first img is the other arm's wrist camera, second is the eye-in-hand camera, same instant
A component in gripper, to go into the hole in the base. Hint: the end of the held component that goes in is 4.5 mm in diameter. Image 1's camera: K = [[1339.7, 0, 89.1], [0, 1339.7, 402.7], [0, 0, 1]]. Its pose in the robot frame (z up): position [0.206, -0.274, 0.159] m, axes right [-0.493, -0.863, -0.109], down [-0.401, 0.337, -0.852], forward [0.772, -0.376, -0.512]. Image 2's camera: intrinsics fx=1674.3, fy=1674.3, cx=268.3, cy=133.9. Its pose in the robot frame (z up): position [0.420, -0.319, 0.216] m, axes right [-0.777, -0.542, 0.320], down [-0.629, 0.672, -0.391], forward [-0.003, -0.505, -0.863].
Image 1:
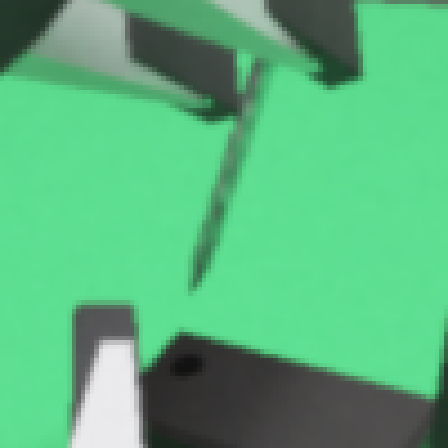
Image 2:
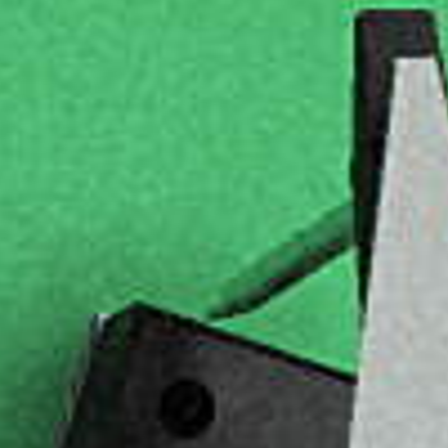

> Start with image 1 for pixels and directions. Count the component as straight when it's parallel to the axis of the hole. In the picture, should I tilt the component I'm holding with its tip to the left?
No
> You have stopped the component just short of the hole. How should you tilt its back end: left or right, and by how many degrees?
Left, 29°
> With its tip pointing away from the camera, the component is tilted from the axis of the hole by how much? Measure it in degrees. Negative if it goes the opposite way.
-8
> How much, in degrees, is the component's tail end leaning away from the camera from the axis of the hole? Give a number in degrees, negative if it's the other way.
+8
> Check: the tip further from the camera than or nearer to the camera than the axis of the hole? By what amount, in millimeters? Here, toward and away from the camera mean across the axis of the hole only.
9.0 mm further
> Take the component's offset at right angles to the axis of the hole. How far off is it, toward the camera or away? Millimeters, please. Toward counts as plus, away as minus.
-9.0 mm
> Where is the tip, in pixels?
(190, 294)
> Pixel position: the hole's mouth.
(186, 365)
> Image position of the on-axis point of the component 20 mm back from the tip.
(219, 204)
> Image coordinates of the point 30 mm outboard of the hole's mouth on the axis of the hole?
(155, 245)
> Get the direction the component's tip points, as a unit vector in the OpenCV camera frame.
[-0.24, 0.83, 0.51]
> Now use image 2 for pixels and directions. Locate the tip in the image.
(207, 318)
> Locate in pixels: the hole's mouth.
(186, 408)
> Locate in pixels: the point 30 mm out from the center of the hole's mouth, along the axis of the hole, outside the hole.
(249, 397)
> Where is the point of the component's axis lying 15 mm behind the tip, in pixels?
(285, 266)
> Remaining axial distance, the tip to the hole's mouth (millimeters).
10.4 mm
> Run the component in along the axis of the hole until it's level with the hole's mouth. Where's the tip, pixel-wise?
(187, 325)
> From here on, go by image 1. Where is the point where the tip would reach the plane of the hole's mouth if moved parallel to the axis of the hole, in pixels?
(200, 333)
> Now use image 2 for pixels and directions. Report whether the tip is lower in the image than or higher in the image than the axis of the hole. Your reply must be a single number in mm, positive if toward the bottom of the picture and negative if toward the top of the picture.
-10.0
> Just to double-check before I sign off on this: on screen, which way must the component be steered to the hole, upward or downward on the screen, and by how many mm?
Downward, 10.0 mm
